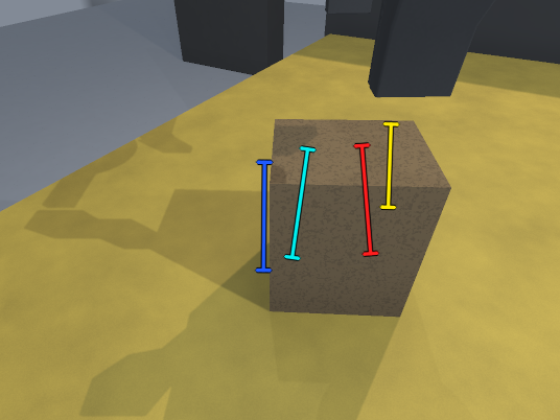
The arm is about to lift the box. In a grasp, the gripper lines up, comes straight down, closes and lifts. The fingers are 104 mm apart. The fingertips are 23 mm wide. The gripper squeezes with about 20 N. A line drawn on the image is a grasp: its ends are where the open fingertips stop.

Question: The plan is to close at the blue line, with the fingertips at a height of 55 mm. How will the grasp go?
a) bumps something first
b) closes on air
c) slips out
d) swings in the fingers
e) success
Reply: e
